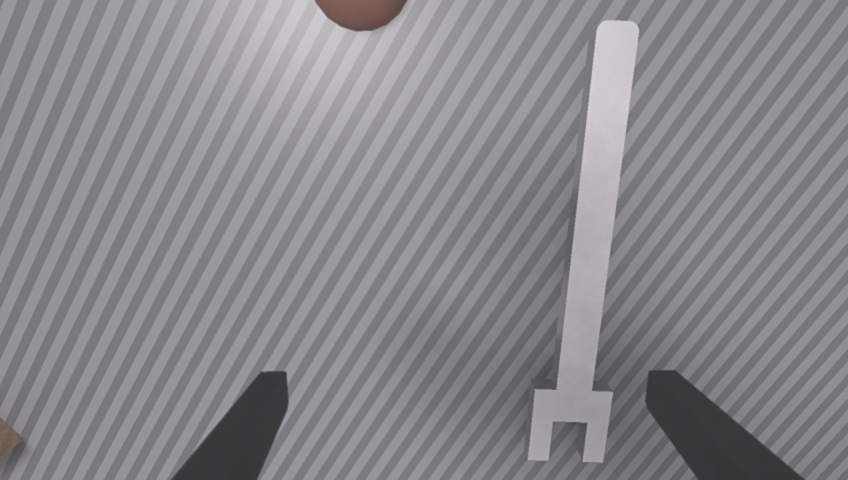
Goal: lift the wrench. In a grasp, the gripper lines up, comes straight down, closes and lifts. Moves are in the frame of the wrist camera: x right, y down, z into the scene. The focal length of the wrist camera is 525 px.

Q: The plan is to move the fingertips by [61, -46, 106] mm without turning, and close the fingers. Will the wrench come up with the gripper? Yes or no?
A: Yes

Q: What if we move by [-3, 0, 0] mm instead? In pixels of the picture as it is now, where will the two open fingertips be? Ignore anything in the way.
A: [273, 387] and [632, 386]

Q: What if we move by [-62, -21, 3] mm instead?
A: [30, 294] and [381, 293]

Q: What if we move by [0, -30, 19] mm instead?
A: [306, 253] and [616, 252]

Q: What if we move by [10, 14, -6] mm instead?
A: [327, 460] and [704, 459]

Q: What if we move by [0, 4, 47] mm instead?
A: [325, 359] and [584, 358]

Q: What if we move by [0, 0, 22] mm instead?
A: [309, 364] and [611, 363]

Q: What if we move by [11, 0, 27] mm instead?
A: [352, 360] and [646, 359]
